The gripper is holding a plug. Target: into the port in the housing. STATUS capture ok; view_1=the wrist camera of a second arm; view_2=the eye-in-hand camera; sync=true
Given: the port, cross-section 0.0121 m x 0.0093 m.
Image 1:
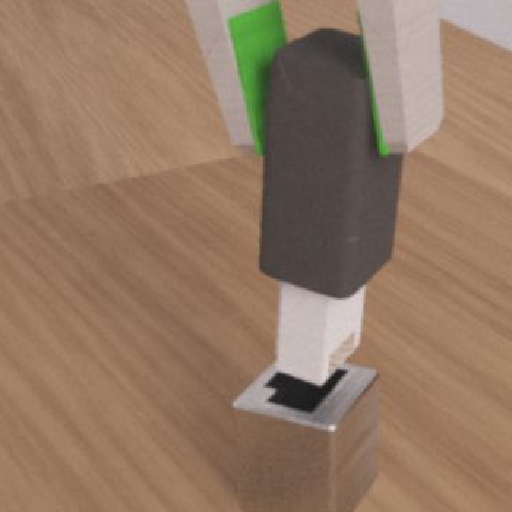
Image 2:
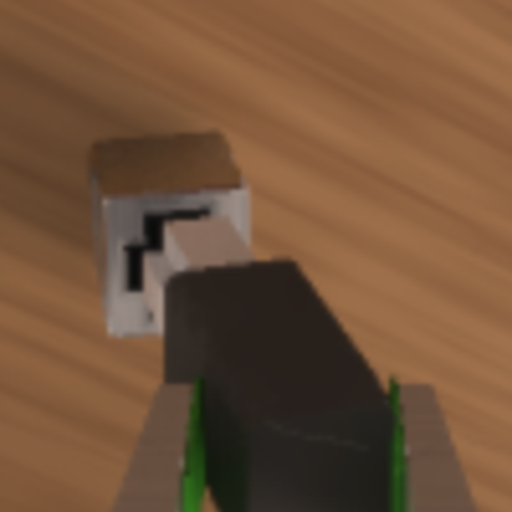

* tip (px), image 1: (319, 358)
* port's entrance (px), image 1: (308, 386)
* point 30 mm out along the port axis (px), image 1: (304, 187)
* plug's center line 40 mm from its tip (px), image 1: (341, 85)
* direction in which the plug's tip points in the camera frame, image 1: [-0.15, 0.84, 0.52]
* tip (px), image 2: (195, 270)
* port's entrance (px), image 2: (179, 263)
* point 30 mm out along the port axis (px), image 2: (219, 391)
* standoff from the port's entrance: 4 mm
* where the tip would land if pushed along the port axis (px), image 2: (190, 254)
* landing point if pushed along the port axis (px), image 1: (319, 384)
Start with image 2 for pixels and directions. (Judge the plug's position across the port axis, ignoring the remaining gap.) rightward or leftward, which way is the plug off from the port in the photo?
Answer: rightward
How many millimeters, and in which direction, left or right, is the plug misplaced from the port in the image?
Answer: 1 mm, right
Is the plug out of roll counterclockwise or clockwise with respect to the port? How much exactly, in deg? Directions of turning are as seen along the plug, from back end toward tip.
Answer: clockwise, 1°
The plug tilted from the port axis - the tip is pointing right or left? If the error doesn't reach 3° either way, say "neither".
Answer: left
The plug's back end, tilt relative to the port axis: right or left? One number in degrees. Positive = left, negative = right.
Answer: -5
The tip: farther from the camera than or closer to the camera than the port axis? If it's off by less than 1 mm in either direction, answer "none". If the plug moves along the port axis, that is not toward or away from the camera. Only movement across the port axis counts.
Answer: none
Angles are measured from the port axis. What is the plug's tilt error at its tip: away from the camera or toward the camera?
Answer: The tip is off by 3° toward the camera.
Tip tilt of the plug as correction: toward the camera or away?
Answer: As correction, the tip should be tilted 3° away from the camera.
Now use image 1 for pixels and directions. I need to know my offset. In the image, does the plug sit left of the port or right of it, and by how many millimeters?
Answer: Right of it, 2 mm
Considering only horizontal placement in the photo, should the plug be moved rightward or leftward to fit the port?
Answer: It should be moved leftward.
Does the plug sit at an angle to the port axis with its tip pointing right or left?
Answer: left
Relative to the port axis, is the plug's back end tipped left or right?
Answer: right
